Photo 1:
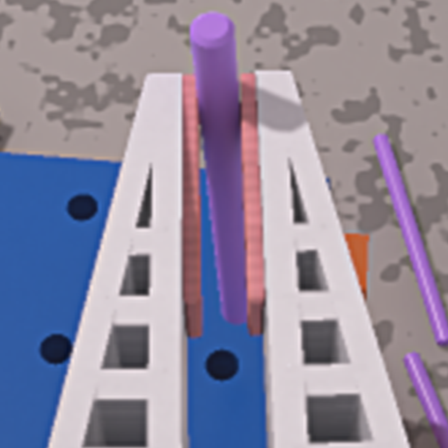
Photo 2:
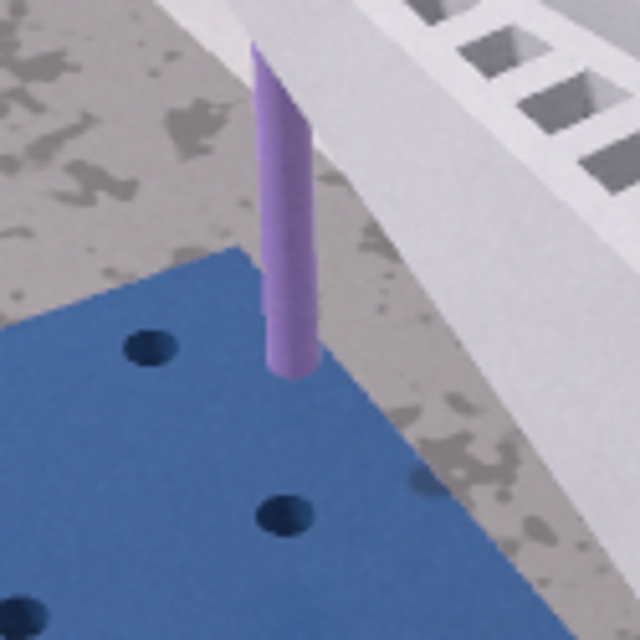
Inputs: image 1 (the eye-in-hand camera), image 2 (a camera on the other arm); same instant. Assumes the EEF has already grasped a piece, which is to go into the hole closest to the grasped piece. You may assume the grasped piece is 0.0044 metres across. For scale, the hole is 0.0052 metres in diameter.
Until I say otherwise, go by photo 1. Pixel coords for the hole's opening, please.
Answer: (222, 365)
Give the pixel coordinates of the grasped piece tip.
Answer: (237, 312)
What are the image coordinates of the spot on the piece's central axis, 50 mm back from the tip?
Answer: (219, 108)
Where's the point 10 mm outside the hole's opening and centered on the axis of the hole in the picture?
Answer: (221, 336)
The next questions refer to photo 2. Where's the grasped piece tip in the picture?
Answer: (293, 365)
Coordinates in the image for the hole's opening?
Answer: (285, 515)
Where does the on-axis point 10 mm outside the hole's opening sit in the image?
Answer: (284, 426)
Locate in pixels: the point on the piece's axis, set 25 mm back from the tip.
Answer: (283, 124)
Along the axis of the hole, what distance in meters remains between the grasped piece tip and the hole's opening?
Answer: 0.0142 m
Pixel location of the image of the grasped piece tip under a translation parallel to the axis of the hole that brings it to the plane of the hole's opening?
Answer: (295, 493)
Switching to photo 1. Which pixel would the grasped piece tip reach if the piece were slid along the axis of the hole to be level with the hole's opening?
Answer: (237, 354)
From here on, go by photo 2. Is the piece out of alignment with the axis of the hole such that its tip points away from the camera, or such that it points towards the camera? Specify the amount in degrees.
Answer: away, 2.0°
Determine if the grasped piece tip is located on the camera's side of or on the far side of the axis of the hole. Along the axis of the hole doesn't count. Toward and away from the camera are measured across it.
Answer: far side
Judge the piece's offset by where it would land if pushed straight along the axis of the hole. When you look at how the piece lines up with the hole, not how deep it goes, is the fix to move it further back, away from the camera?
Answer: No
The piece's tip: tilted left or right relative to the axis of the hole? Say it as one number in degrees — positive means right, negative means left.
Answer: 1.2
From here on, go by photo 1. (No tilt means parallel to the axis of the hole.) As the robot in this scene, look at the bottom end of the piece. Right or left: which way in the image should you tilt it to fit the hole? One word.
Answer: left
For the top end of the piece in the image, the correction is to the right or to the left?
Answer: right
